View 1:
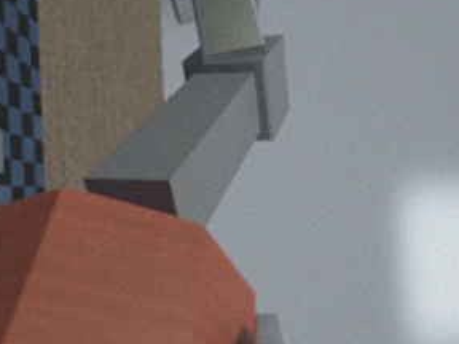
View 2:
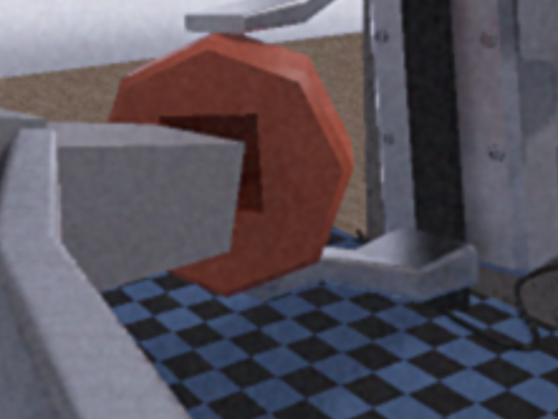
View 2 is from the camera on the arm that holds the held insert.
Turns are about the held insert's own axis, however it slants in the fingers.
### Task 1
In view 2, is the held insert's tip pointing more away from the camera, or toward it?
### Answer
Away
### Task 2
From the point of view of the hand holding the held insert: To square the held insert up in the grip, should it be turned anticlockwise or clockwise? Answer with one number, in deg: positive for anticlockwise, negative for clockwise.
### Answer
10
